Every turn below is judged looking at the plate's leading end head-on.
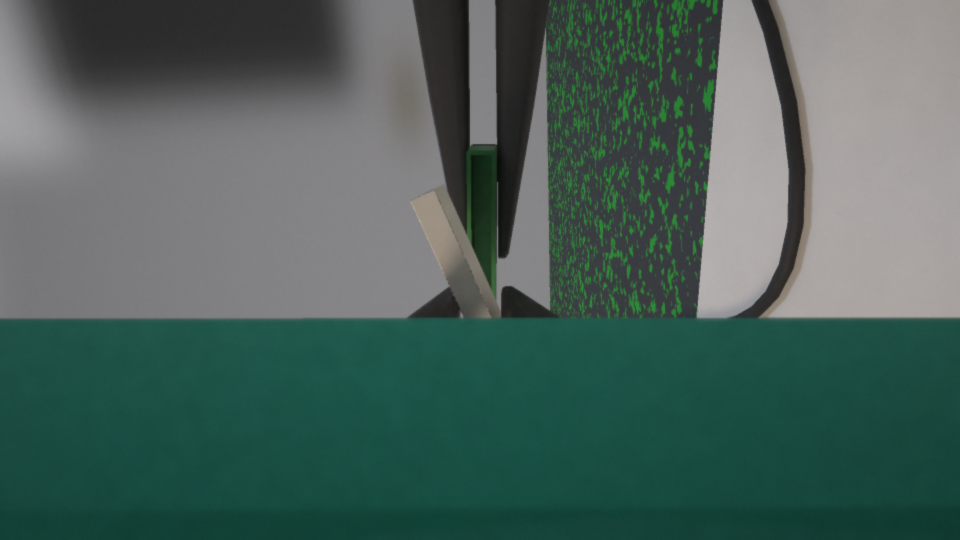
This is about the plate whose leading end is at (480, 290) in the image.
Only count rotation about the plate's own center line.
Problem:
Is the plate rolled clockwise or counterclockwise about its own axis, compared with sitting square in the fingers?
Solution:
Clockwise
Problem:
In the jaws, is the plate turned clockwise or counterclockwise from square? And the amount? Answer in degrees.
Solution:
Clockwise, 24°
